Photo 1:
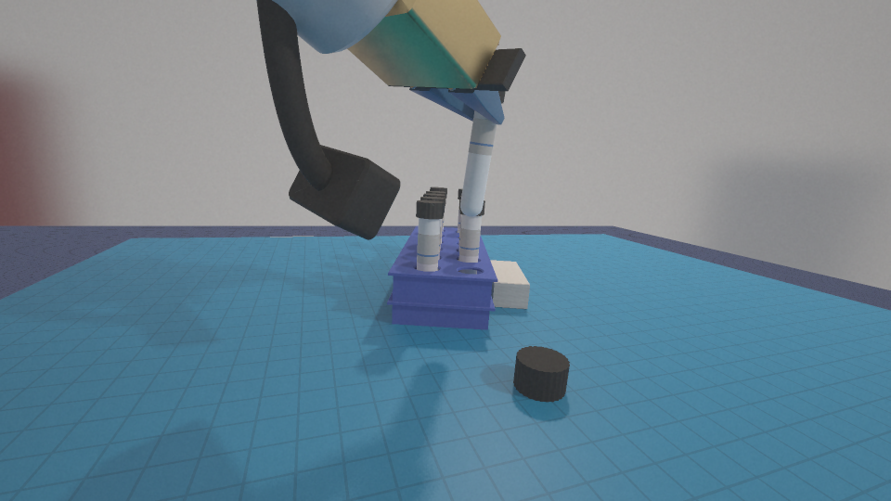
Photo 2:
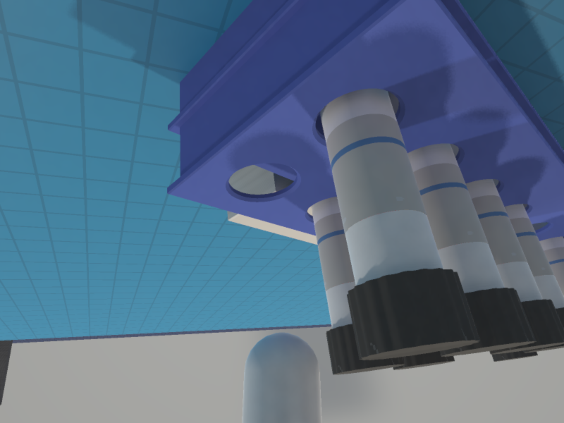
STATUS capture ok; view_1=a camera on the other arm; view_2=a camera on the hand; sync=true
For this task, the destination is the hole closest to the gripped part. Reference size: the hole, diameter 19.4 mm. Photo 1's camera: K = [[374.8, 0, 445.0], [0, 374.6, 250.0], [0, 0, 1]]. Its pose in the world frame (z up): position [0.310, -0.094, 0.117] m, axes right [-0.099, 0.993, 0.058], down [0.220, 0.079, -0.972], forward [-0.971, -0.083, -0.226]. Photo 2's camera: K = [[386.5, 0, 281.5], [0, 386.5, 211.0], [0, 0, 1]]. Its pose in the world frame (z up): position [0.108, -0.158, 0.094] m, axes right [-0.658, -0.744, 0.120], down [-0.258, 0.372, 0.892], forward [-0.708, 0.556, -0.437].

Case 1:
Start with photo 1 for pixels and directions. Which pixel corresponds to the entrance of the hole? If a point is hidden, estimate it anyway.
(470, 270)

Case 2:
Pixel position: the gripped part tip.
(469, 216)

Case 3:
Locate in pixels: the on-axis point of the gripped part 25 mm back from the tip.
(475, 181)

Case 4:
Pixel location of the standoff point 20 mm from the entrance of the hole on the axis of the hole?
(472, 244)

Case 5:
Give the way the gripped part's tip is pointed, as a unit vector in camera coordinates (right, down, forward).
[-0.14, 0.94, 0.31]

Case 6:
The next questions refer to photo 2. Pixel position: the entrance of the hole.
(263, 184)

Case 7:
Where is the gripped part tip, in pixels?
(282, 333)

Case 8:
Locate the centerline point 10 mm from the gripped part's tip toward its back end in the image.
(282, 382)

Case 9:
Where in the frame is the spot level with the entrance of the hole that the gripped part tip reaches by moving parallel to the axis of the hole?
(263, 175)

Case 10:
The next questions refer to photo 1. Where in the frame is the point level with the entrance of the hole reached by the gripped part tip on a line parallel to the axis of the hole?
(465, 271)

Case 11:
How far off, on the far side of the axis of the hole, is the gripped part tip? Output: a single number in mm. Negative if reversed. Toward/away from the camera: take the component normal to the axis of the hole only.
-3.4

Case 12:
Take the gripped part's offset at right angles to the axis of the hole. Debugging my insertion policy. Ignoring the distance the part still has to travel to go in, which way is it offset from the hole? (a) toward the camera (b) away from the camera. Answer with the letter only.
a

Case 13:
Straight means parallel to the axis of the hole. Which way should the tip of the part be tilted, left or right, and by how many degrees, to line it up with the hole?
Right, 5 degrees

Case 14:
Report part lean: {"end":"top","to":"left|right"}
{"end":"top","to":"right"}

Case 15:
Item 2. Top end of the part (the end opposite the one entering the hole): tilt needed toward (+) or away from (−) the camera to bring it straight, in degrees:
-5°

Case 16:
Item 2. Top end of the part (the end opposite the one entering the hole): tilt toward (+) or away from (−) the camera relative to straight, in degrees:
5°

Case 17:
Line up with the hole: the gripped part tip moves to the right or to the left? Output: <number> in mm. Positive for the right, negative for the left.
3.3
